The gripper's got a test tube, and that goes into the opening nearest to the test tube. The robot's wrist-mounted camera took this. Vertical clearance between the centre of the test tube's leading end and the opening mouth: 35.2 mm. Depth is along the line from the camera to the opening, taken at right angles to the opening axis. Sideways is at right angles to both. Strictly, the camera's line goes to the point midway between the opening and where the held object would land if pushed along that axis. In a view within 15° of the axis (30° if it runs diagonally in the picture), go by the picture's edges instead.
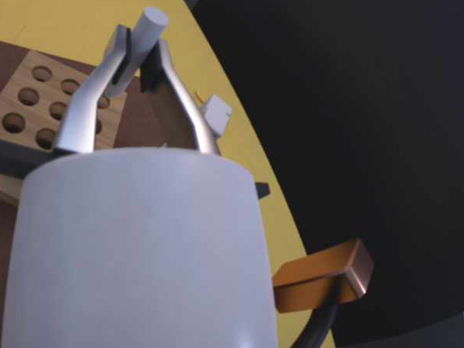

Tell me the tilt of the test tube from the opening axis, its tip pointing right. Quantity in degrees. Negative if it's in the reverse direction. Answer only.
0
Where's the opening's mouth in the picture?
(91, 125)
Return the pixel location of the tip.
(107, 96)
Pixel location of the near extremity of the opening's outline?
(86, 133)
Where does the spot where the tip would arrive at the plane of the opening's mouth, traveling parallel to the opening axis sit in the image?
(90, 124)
